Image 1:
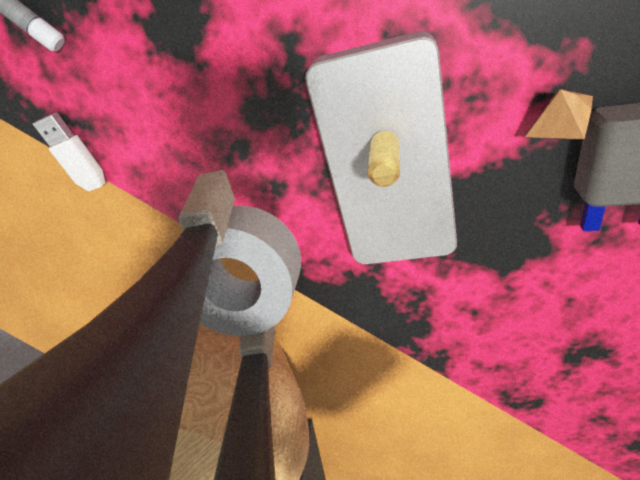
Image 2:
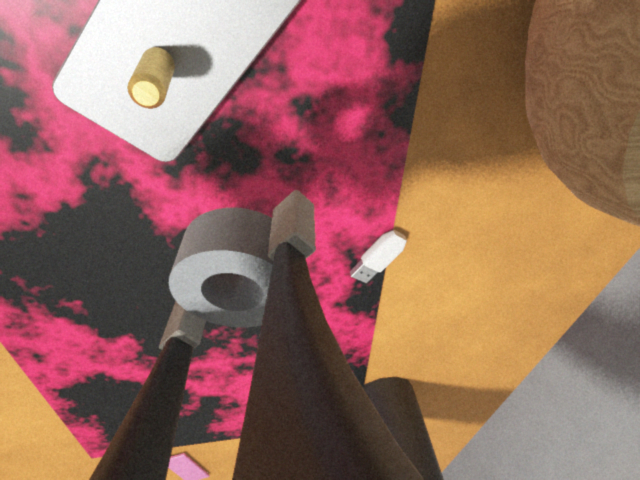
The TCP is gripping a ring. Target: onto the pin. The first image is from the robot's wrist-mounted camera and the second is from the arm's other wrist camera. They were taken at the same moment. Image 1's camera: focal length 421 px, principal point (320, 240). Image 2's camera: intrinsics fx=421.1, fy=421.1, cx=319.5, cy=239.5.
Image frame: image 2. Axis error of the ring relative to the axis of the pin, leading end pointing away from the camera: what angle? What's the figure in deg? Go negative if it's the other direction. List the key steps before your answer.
Leading end at (241, 249)
10 mm back along its center line: (235, 277)
If it were straight, that would be at (241, 275)
The difference has a component of 3.3 px away from the camera
At about 2.8 px/mm, that's 3.3 / 2.8 = 1.2 mm
Its rear end leans asin(1.2 / 10) = 7° that way, so its leading end points towards the camera
Answer: -7
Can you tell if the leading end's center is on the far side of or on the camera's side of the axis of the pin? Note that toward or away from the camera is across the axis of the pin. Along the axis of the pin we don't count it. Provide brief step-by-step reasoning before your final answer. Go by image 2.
Image 2: leading end at (241, 249), pin at (145, 93)
Image 1: leading end at (246, 257), pin at (383, 175)
Let g be the gap along the axis, d the offset away from image 2's camera, and s the offset to the right in image 2
s ≈ 32.1 mm
In image 2 it looks 26.8 mm out along the axis: 0.42 g + 0.88 d - 0.24 s = 26.8
In image 1 it looks 23.0 mm out along the axis: 0.45 g - 0.72 d + 0.53 s = 23.0
Solving: g = 43.1 mm, d = 18.6 mm
Answer: Far side
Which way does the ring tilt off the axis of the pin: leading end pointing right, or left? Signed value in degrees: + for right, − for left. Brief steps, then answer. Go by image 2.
Leading end at (241, 249)
10 mm back along its center line: (235, 277)
If it were straight, that would be at (241, 275)
The difference has a component of 5.3 px left
At about 3.9 px/mm, that's 5.3 / 3.9 = 1.4 mm
Its rear end leans asin(1.4 / 10) = 8° that way, so its leading end points right
Answer: +8
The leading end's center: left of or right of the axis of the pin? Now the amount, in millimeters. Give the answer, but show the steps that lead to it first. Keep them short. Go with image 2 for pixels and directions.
Leading end at (241, 249), pin at (145, 93)
Gap along the axis ≈ 43.0 mm
Pushed straight on, it lands at (240, 167)
Its miss has a component of 103.8 px right
Scale that way ≈ 3.23 px/mm
Offset = 103.8 / 3.23 = 32.1 mm
Answer: Right, 32.1 mm
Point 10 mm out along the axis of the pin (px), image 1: (383, 189)
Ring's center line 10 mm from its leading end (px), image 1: (236, 275)
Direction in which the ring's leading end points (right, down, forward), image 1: [0.11, -0.43, 0.90]
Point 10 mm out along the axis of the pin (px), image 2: (140, 107)
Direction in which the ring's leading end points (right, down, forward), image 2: [0.02, -0.71, 0.71]
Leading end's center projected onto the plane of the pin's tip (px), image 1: (279, 184)
